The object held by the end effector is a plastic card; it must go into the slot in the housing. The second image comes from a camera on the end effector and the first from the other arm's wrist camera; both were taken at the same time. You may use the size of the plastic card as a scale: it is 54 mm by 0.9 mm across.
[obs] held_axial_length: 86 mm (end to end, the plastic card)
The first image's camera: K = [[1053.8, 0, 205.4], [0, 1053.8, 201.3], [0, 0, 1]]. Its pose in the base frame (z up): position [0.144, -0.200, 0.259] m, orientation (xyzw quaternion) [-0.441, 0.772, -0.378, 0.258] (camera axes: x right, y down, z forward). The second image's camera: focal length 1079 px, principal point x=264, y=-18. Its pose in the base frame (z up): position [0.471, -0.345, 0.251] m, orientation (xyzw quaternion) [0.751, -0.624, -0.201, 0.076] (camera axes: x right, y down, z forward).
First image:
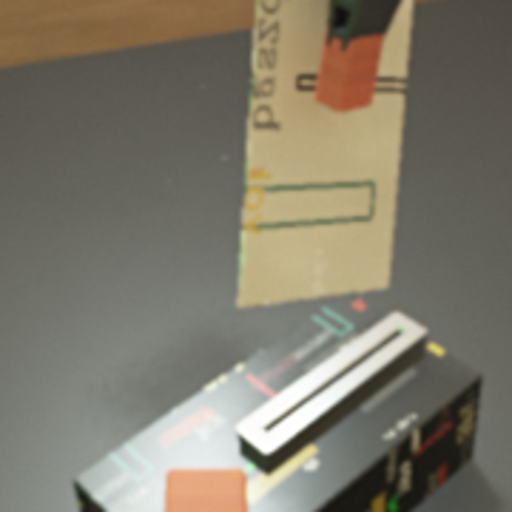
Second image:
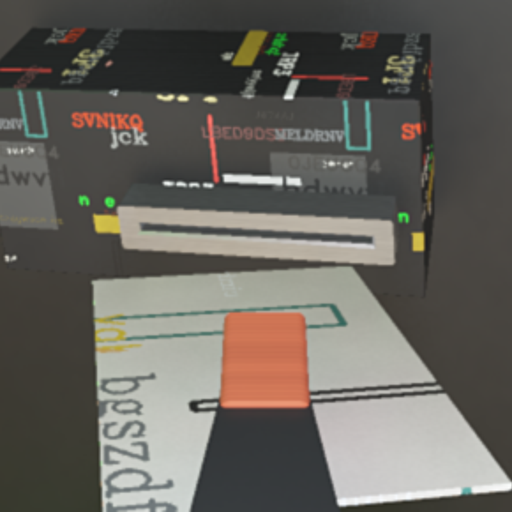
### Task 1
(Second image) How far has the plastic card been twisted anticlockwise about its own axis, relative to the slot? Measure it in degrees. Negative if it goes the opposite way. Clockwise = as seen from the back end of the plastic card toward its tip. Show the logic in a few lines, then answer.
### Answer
Across its tip, its midline runs from x=100, y=281 to x=344, y=268
Matched to the slot, that would run from x=100, y=291 to x=344, y=259
So it's rolled about 4° clockwise
Answer: -4
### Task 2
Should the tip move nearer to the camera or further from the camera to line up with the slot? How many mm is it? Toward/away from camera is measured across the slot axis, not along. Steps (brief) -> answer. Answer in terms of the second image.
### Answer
The second image: tip at x=224, y=275, slot at x=252, y=235
The first image: tip at x=317, y=296, slot at x=335, y=377
Let g be the gap along the axis, d the offset away from the second image's camera, and s the offset to the right in the second image
s ≈ -2.6 mm
In the second image it looks 9.6 mm out along the axis: 0.6 g + 0.8 d + 0.01 s = 9.6
In the first image it looks 21.2 mm out along the axis: 0.71 g - 0.64 d + 0.3 s = 21.2
Solving: g = 24.9 mm, d = -6.7 mm
Answer: further, 6.7 mm
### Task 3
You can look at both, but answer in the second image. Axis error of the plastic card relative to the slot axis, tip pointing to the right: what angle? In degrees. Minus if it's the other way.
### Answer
-15
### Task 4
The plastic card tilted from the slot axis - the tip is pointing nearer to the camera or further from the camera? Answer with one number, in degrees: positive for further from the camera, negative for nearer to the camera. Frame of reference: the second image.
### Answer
24
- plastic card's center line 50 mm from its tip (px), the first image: x=330, y=111
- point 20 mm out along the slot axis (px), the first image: x=336, y=323
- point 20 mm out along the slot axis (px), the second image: x=232, y=289
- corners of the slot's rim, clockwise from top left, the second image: x=139, y=224, x=370, y=238, x=371, y=246, x=140, y=232
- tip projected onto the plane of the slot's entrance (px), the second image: x=251, y=208
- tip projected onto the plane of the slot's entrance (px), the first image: x=317, y=363
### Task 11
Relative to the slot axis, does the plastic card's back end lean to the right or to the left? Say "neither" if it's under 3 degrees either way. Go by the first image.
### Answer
right
